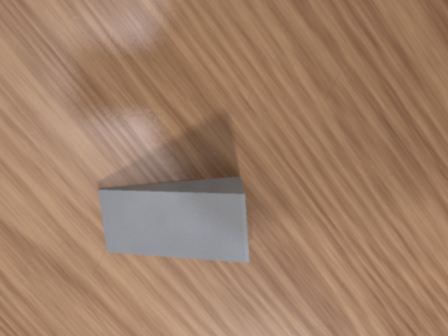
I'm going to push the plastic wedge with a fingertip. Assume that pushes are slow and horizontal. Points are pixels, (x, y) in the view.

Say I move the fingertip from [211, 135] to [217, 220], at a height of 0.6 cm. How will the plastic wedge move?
It slides, and turns clockwise by about 30° (seen from above).
